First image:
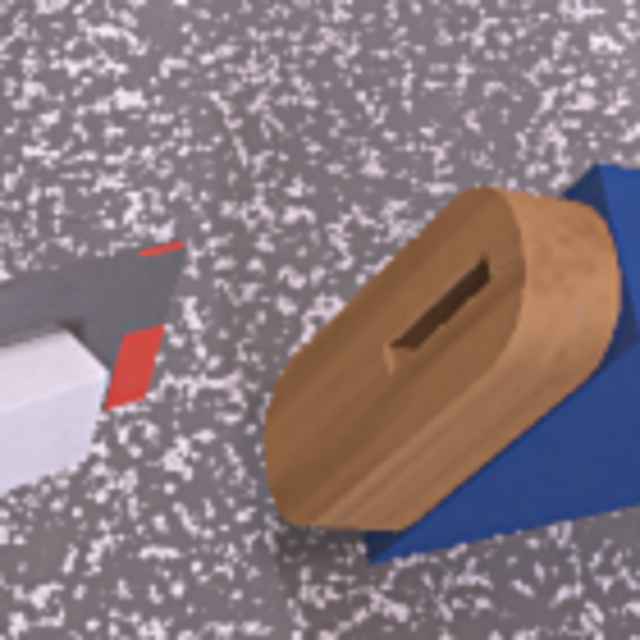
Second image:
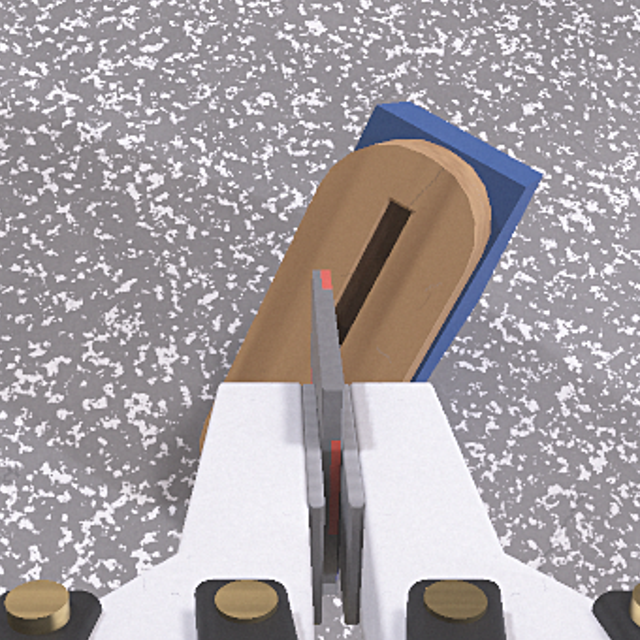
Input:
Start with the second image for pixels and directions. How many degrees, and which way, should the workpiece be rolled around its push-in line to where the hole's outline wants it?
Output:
24.5° clockwise.

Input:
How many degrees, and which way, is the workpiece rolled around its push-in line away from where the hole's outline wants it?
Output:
24.5° counterclockwise.

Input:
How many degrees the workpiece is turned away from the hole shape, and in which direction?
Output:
24.5° counterclockwise

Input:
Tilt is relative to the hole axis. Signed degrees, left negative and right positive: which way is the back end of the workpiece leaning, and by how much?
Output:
+19.5°

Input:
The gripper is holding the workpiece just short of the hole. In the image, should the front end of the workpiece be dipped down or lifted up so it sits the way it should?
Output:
down

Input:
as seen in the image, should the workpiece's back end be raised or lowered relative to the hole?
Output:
it should be raised.

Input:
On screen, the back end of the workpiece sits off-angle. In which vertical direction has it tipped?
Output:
Down

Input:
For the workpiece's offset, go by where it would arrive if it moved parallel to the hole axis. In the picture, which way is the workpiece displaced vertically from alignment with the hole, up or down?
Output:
Down

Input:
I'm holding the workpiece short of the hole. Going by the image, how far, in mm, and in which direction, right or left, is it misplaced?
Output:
6 mm, right
